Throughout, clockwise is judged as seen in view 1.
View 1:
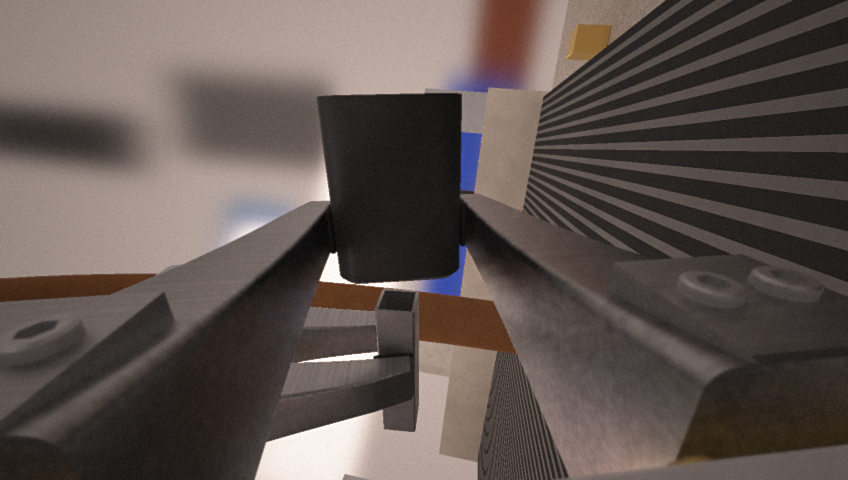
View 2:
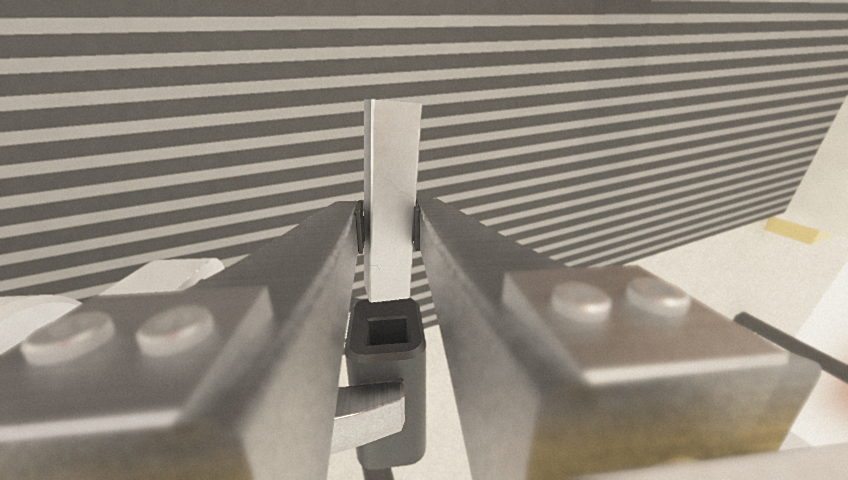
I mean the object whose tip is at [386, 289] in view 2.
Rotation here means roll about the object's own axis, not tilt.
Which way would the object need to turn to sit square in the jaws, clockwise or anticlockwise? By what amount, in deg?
anticlockwise, 11°
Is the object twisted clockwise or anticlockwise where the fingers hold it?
clockwise
